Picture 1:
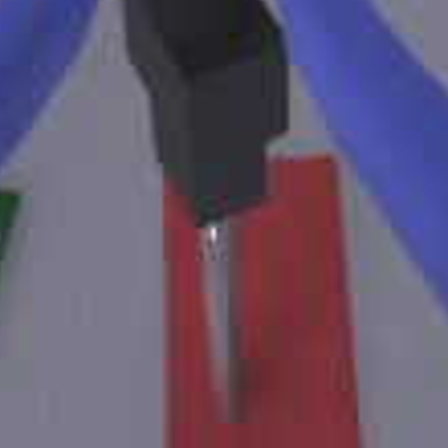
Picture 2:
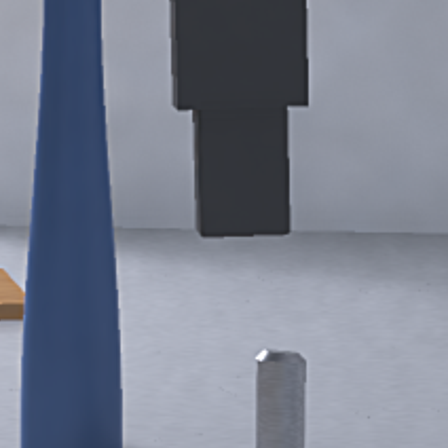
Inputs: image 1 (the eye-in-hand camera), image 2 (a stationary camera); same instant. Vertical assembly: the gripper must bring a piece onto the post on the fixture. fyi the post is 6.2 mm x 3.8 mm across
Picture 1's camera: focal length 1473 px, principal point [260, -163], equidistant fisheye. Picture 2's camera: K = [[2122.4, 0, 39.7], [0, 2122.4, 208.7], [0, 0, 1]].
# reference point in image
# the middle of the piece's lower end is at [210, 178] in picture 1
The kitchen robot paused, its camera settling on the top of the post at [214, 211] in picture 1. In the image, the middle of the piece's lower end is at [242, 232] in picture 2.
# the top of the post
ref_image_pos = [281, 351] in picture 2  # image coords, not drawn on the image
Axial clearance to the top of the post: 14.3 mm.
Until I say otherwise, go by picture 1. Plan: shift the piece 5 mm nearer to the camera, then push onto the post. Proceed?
Not yet. That move goes the wrong way. Twist the piece 24° clockwise, as seen from its tail end. Shift the piece 5 mm further from the camera. Then guide it straight on.
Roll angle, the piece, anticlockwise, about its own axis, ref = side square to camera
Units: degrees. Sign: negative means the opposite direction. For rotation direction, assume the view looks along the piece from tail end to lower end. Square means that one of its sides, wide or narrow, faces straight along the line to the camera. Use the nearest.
23
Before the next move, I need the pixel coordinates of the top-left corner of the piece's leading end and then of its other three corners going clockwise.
[153, 155], [223, 127], [268, 202], [195, 232]
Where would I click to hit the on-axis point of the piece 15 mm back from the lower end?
[206, 97]
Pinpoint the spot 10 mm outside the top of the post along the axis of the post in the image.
[211, 162]
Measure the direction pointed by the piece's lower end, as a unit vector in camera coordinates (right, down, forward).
[0.00, 0.72, 0.70]
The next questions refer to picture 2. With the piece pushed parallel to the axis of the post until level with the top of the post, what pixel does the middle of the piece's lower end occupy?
[241, 348]
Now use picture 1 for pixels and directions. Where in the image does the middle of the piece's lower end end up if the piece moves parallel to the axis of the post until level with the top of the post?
[215, 248]
